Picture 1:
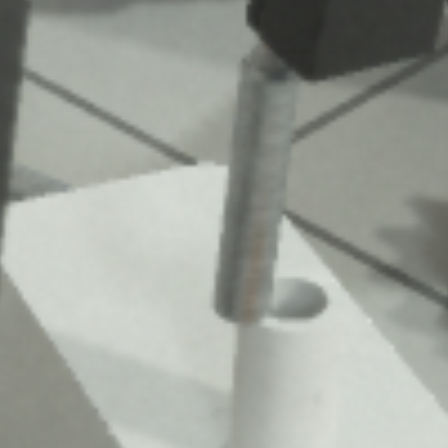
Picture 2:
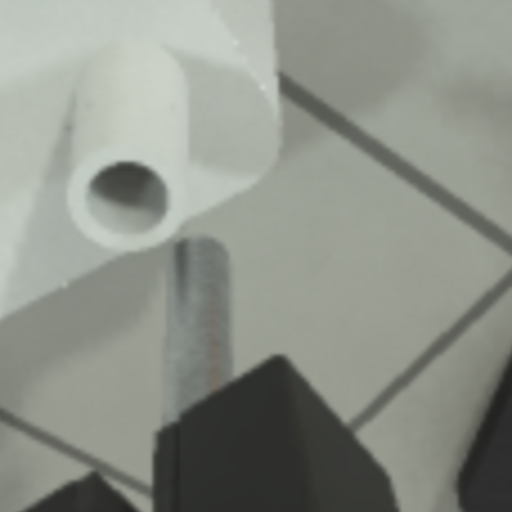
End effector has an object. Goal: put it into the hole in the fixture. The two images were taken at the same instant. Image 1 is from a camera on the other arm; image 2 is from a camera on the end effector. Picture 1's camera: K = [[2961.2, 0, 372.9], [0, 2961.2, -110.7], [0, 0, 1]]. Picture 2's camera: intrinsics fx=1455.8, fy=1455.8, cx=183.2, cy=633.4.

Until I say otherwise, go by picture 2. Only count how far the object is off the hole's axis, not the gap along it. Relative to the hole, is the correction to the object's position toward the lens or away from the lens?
Toward the lens
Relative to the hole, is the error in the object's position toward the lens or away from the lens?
Away from the lens
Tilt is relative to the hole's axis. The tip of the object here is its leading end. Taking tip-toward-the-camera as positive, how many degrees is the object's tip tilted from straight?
-3 degrees
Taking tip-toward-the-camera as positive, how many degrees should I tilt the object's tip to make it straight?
3 degrees
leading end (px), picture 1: [240, 311]
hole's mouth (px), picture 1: [291, 299]
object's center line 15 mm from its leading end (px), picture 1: [257, 172]
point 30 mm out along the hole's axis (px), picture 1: [312, 19]
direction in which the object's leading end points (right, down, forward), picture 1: [-0.12, 0.88, 0.46]
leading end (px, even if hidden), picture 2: [198, 259]
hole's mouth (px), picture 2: [127, 199]
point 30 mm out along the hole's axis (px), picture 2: [116, 442]
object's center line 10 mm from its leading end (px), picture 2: [198, 329]
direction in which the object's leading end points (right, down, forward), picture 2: [0.01, -0.72, 0.69]
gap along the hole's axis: 2 mm
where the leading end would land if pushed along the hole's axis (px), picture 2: [198, 243]
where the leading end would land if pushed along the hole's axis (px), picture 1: [239, 332]
